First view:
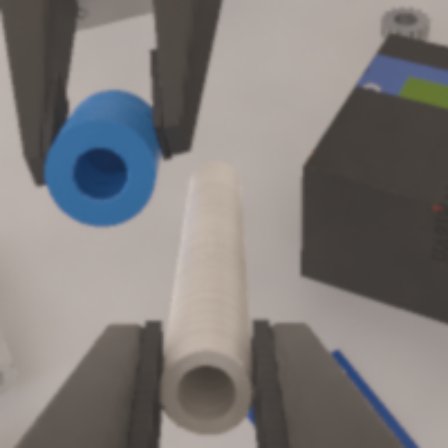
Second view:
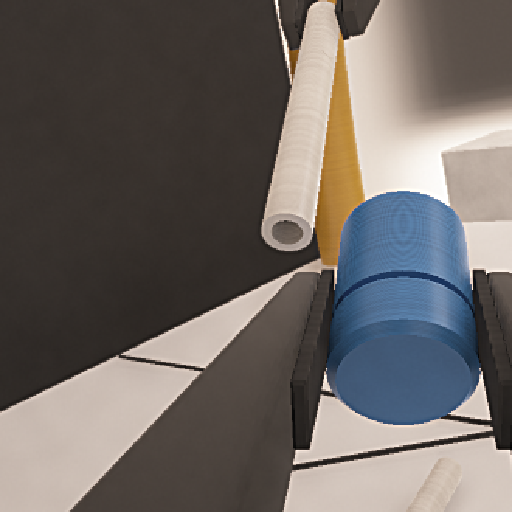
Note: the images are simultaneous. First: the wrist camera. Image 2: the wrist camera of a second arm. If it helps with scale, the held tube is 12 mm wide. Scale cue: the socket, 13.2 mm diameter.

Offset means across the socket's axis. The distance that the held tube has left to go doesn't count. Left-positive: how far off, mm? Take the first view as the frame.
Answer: -27.2 mm

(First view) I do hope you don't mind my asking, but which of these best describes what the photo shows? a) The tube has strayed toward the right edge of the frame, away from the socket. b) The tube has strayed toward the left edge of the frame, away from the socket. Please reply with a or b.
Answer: a

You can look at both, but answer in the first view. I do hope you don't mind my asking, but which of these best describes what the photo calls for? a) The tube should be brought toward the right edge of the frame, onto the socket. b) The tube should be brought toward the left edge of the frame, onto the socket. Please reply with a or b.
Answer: b

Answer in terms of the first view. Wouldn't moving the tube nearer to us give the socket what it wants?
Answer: No

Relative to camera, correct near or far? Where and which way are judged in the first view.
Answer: Far

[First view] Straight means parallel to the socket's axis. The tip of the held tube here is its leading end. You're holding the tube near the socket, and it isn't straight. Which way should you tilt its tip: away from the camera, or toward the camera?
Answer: toward

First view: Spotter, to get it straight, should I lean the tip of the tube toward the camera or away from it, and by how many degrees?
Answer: Toward the camera, 3°
